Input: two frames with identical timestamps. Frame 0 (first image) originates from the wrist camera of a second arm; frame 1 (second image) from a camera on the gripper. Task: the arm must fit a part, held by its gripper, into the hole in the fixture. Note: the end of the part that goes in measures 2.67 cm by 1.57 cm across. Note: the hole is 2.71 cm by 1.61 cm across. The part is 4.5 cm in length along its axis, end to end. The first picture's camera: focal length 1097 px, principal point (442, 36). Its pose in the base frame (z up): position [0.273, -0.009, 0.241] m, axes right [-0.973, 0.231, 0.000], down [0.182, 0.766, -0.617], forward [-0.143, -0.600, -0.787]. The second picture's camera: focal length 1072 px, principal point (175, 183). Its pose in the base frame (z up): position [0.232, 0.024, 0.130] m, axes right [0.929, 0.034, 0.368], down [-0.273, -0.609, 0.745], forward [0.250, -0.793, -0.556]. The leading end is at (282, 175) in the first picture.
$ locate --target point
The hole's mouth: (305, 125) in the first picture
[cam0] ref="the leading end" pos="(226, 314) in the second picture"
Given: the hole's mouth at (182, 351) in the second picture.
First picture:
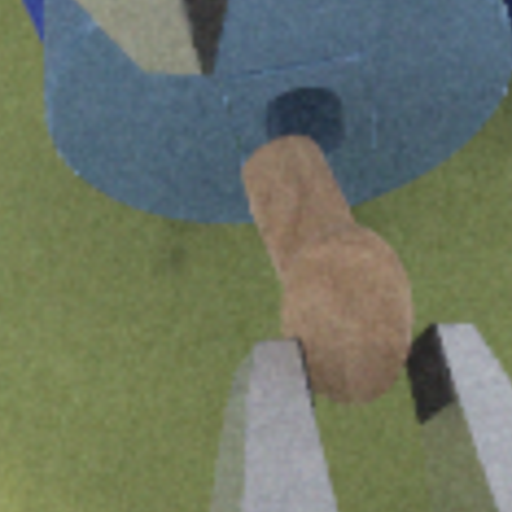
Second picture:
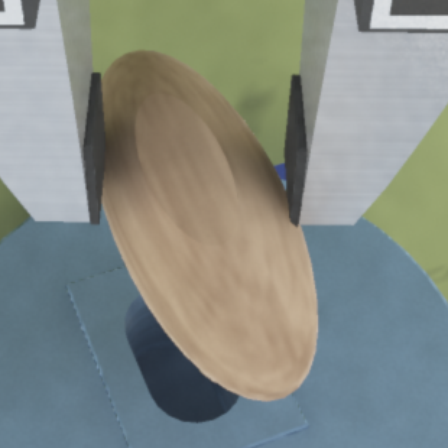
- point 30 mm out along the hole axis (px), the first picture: (330, 253)
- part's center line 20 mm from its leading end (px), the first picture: (320, 257)
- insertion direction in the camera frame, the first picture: [-0.23, -0.77, 0.60]
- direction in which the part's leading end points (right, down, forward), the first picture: [-0.43, -0.70, 0.57]
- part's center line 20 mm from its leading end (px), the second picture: (210, 256)
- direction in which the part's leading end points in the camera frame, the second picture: [0.16, 0.52, 0.84]
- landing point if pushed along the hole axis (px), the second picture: (221, 351)
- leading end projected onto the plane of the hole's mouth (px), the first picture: (274, 125)

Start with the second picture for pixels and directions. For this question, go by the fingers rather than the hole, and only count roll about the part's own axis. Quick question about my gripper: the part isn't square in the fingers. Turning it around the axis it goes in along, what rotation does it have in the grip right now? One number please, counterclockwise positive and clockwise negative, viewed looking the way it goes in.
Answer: 22°

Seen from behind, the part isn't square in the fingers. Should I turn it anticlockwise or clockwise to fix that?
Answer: clockwise

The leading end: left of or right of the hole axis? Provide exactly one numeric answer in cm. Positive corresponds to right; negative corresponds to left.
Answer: 0.7

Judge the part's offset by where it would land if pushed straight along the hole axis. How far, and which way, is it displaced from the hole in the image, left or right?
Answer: 7 mm right

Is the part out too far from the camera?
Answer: Yes

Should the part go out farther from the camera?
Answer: No

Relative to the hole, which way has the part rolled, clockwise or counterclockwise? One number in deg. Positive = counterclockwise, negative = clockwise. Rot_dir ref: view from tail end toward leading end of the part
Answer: -1

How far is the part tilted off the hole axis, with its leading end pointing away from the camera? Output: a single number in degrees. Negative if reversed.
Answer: 7

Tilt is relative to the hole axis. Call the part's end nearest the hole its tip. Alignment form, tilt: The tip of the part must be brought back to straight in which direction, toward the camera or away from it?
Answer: The tip must be brought back 7° toward the camera.

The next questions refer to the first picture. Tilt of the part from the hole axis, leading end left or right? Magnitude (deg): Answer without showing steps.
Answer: 12 deg left
